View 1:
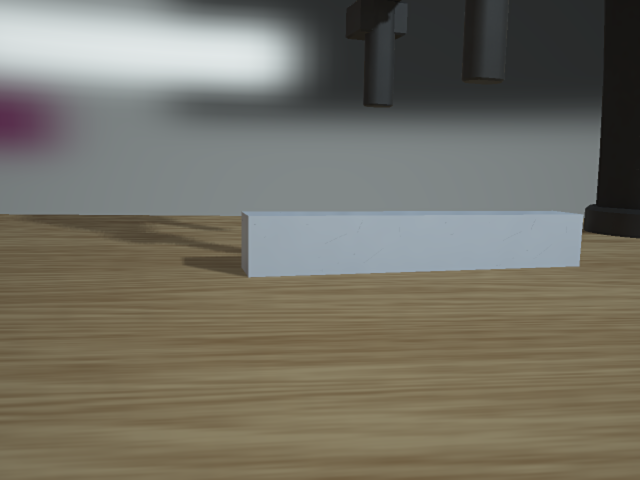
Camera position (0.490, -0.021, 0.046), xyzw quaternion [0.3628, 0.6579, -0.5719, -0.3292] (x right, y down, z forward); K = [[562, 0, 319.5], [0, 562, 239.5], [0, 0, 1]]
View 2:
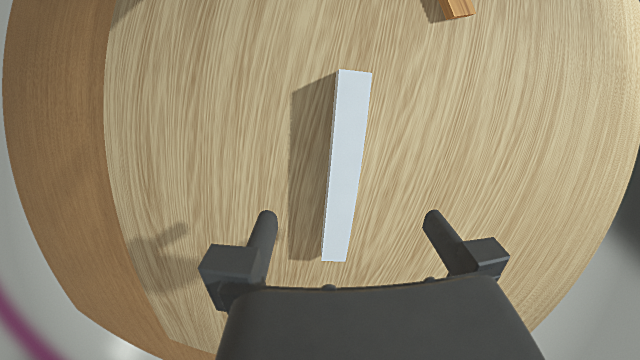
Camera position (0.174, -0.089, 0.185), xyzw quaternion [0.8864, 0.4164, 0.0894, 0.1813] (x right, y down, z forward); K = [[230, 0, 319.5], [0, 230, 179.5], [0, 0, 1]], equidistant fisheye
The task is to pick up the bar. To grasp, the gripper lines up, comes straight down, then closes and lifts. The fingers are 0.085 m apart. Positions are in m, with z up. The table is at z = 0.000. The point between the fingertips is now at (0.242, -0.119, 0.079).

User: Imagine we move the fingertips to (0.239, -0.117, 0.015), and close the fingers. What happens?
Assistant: It's held firmly, and lifts cleanly.

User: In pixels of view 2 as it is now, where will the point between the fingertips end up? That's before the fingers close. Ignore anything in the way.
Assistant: (342, 174)

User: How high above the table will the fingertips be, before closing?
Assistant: 0.015 m
